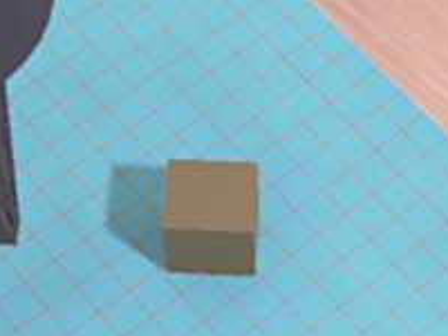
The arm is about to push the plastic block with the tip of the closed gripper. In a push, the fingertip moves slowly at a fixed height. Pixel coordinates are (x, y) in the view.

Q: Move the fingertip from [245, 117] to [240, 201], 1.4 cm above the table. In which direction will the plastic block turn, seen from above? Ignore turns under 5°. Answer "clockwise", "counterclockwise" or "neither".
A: clockwise

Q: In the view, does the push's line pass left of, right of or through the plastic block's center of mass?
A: Right of it

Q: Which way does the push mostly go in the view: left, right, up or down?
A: down
